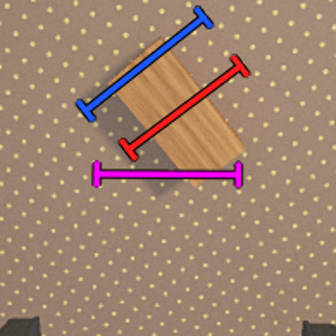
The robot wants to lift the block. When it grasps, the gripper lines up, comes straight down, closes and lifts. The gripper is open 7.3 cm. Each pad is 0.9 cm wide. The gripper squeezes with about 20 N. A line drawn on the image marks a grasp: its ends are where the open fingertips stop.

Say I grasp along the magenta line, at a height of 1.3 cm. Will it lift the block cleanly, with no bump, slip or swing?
No
